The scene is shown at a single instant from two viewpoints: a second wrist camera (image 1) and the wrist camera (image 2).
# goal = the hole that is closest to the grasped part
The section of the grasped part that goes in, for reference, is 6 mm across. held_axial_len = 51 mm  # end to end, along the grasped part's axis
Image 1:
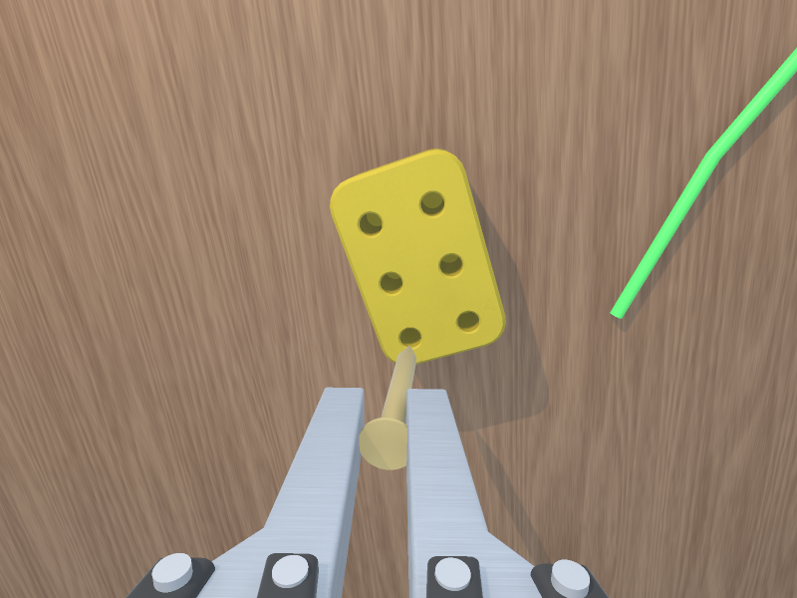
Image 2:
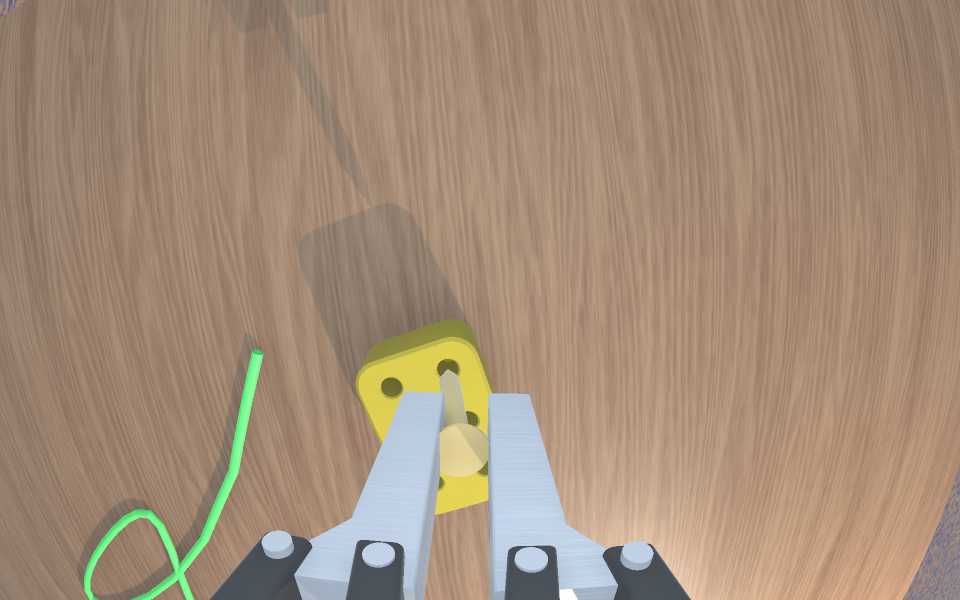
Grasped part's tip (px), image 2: (447, 370)
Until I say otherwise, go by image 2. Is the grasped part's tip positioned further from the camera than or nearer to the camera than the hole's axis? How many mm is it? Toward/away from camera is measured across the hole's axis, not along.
Nearer, 1.1 mm
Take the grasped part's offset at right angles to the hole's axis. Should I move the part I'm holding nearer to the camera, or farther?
I should move it farther.
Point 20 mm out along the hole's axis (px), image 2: (447, 393)
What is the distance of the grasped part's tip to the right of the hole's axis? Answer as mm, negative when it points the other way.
0.0
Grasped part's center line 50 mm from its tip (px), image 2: (459, 448)
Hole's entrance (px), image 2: (447, 369)
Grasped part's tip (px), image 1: (409, 346)
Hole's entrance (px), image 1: (410, 338)
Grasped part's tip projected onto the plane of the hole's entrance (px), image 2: (448, 366)
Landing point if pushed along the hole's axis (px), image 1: (410, 341)
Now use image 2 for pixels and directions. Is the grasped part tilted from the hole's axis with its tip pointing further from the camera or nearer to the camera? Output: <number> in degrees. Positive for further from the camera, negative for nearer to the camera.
0
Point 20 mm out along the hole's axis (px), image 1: (407, 366)
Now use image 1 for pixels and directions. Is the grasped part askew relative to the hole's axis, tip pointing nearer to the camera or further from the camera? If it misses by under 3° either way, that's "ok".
ok
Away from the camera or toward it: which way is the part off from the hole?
away
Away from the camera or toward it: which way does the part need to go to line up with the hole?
toward
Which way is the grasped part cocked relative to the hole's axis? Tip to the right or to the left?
Right
